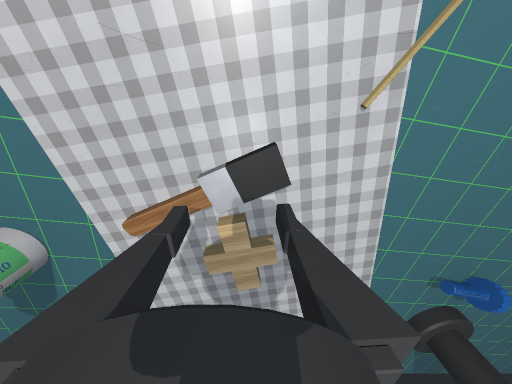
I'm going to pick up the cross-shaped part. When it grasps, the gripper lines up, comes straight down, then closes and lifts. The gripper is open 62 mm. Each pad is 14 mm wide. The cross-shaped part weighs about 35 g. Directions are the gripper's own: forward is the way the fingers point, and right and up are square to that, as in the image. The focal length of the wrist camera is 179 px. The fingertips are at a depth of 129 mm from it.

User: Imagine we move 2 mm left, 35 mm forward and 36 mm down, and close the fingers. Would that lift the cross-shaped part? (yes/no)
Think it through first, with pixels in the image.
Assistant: Open fingertips: (202, 227) and (266, 226)
Their height above the table: 8 mm
Way in: clear.
The fingers overlap it by 8 mm from their tips.
Width at the pads: 28 mm
Once gripped, the pads press on it about 5° from head-on.
Weight: about 35 g
Center of mass: (241, 254), 37 mm horizontally from the middle of where it's gripped
The pads can hold that.
Answer: yes
